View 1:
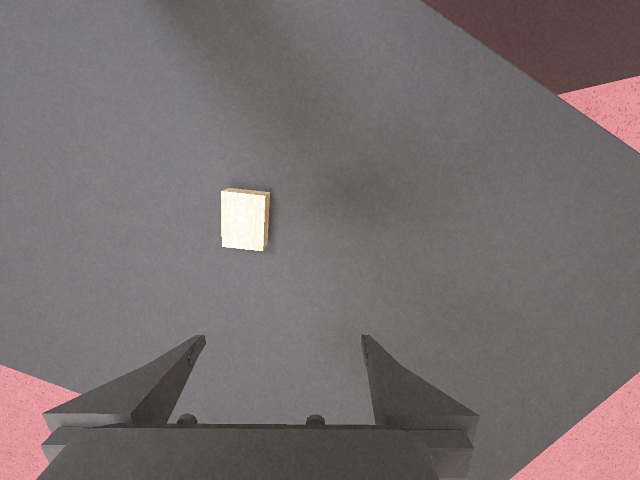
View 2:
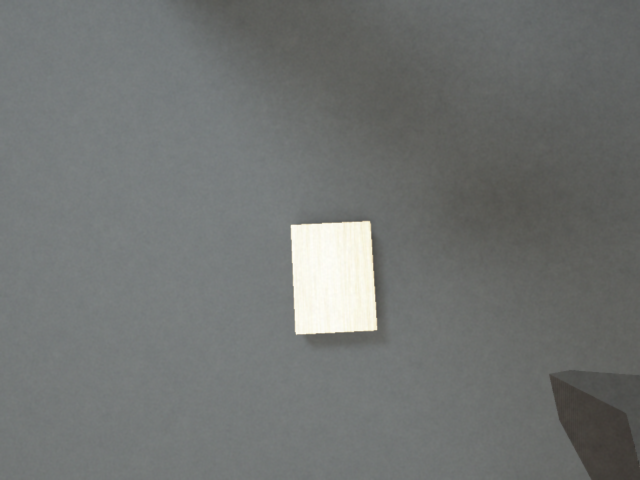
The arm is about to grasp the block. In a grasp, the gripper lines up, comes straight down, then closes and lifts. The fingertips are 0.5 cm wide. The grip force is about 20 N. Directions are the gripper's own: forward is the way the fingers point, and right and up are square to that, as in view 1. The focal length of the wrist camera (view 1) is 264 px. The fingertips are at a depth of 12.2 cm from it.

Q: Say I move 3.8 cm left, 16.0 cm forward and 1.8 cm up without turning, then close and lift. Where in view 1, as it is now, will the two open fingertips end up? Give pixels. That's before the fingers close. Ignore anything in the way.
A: (232, 217) and (302, 216)

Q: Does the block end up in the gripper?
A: No.
